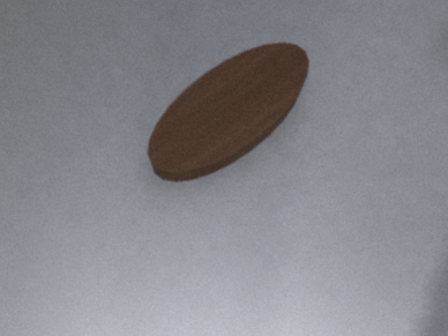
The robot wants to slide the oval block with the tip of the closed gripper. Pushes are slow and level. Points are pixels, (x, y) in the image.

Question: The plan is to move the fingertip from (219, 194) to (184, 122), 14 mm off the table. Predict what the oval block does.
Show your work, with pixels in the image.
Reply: In the image, it goes mostly up.
The center of mass is at (227, 114).
The push's line passes left of the center of mass.
Pushing up, left of the center of mass, turns it clockwise.
Answer: It slides, and turns clockwise by about 35° (seen from above).
